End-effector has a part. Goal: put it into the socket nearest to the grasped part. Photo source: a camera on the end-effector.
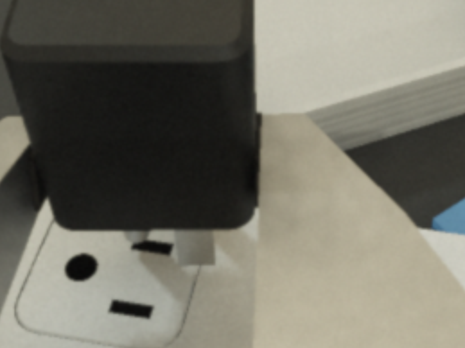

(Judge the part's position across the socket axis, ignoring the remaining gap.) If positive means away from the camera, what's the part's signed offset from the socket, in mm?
+3 mm
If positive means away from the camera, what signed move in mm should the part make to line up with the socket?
-3 mm
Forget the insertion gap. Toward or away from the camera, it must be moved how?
Toward the camera
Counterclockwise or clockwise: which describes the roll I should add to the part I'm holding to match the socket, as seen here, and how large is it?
Clockwise, 11°.
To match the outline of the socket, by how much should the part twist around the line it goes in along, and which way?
Clockwise, 11°.
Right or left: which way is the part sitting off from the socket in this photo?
right
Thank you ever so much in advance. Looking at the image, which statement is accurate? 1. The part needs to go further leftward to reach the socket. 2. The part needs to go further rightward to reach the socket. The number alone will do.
1
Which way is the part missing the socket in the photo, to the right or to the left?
It's missing it to the right.
